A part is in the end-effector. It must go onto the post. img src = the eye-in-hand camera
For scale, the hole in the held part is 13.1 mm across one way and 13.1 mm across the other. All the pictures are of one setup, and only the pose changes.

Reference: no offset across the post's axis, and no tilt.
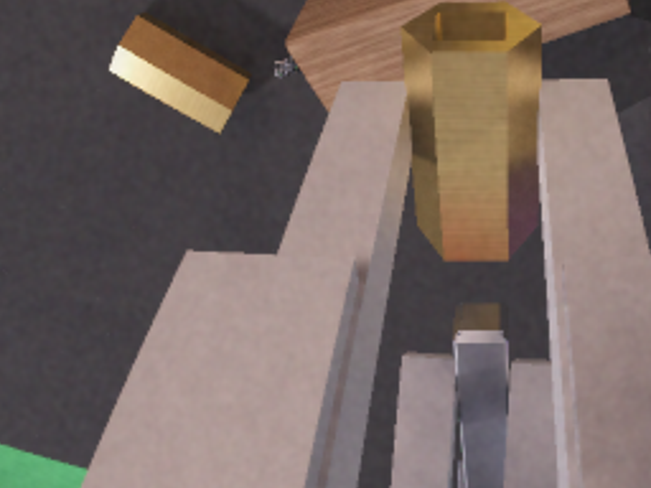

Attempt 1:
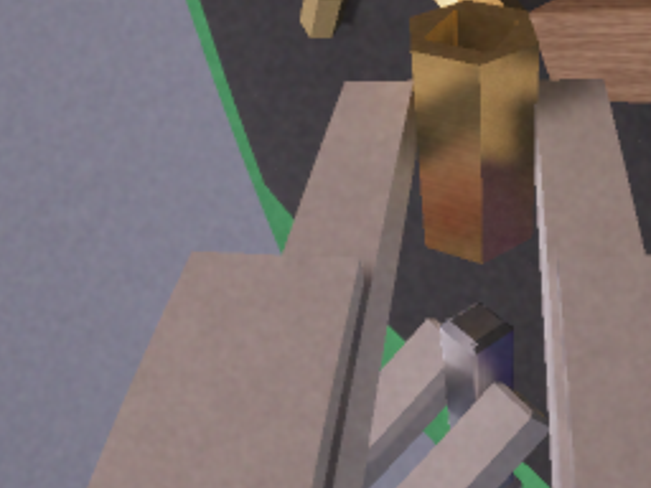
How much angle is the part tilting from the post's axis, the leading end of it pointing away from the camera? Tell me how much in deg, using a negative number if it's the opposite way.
3.5
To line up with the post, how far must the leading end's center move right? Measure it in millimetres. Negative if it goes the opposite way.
-0.8
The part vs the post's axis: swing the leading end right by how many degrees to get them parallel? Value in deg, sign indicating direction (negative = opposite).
0.7
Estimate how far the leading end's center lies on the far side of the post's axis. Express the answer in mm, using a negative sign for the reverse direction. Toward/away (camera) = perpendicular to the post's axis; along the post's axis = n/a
3.8
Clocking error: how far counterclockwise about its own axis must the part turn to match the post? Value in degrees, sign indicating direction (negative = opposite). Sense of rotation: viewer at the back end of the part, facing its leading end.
-24.9
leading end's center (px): [475, 222]

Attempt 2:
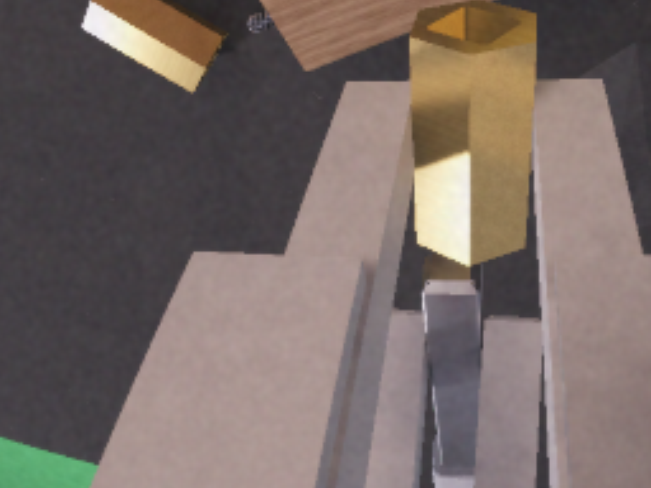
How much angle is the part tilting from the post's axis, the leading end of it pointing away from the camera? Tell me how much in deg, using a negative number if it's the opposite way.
-0.5
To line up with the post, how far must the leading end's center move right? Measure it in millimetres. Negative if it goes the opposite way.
-5.1
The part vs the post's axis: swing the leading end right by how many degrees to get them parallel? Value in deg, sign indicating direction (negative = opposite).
2.2
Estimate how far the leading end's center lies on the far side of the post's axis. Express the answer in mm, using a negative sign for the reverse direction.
0.6
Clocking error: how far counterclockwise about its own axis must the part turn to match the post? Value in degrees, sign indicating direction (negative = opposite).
31.7
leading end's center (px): [472, 227]

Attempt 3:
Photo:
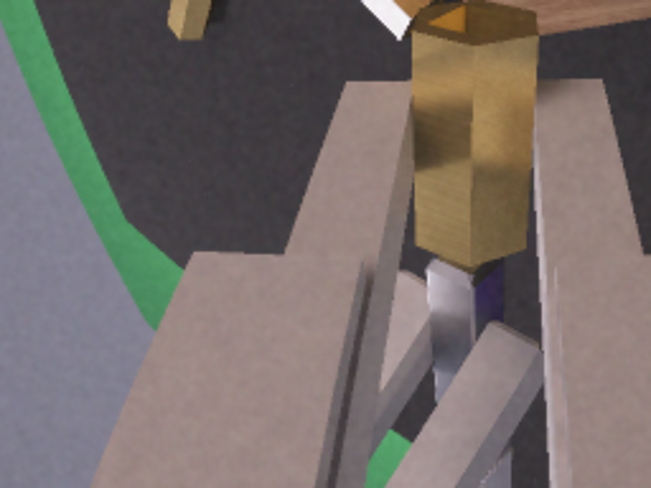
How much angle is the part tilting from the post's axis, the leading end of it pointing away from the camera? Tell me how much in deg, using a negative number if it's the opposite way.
-2.7
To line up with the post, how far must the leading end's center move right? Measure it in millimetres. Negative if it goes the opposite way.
-1.5
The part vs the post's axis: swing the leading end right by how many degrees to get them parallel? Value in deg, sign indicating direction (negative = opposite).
1.9
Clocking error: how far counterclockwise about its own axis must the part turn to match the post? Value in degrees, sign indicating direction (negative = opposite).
-3.1
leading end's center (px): [471, 230]

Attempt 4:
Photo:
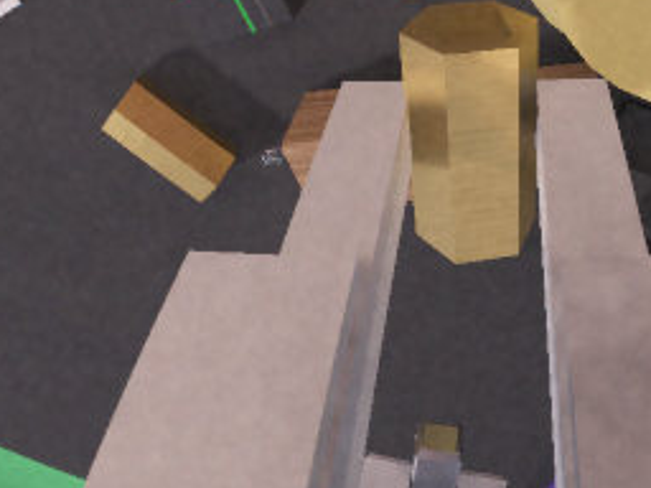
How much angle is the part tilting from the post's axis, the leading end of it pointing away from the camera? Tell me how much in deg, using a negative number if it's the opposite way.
1.5
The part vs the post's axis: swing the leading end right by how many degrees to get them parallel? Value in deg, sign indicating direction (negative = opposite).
-9.5
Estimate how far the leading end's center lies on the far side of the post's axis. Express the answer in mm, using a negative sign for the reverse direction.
5.1
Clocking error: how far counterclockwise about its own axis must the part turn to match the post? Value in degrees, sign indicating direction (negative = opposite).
-12.6
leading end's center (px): [476, 226]
